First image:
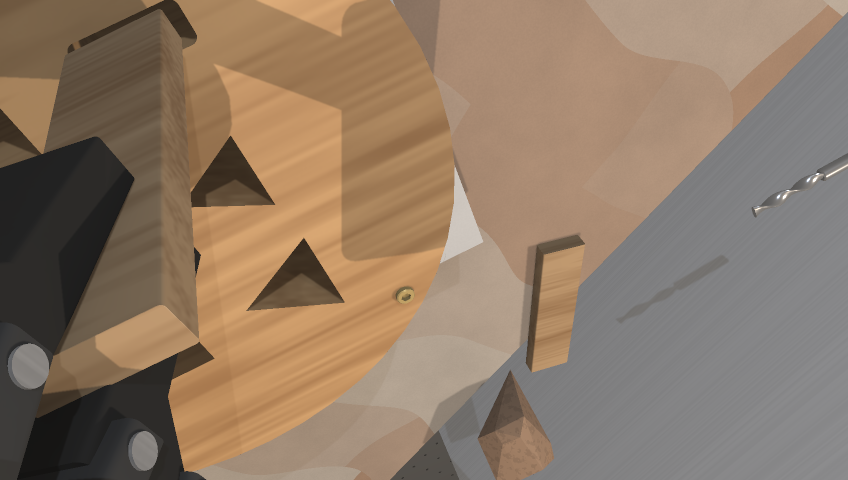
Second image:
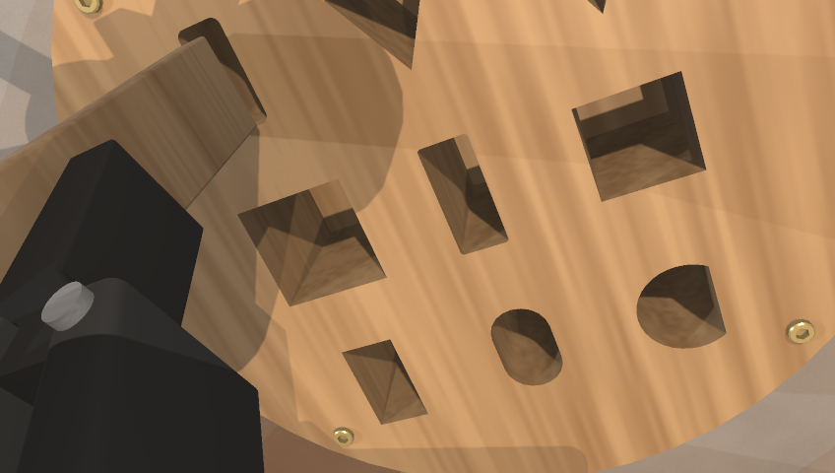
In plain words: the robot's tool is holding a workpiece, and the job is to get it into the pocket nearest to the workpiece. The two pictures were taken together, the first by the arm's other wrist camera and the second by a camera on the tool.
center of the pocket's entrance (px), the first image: (133, 44)
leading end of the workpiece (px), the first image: (124, 48)
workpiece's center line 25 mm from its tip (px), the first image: (119, 108)
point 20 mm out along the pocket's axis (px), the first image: (134, 84)
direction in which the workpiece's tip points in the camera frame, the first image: [-0.28, -0.63, 0.72]
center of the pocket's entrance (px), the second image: (223, 77)
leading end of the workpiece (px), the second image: (216, 89)
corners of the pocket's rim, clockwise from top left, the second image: (174, 33), (215, 14), (269, 120), (230, 135)
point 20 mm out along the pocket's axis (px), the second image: (183, 103)
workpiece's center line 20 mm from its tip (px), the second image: (180, 120)
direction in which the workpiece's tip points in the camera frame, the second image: [0.09, -0.50, 0.86]
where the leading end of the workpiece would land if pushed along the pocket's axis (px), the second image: (222, 85)
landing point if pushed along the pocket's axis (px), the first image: (124, 42)

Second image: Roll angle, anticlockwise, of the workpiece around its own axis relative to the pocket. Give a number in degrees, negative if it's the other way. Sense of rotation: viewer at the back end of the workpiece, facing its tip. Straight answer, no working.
2

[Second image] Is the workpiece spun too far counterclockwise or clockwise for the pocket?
Counterclockwise

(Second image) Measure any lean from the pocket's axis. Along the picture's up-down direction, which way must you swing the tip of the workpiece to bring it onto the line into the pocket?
Downward

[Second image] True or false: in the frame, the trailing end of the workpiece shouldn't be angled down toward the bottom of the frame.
True

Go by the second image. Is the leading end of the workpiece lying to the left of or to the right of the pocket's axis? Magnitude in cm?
0.05 cm left

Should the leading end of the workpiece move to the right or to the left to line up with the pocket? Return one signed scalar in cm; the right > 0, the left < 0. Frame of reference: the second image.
0.05

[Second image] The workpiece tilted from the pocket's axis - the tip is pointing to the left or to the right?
left

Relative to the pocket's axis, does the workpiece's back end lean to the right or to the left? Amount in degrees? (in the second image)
2° right

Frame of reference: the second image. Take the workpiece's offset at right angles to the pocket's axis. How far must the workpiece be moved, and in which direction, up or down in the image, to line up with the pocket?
1.8 mm up

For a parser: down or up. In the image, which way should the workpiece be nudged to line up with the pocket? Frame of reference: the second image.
up
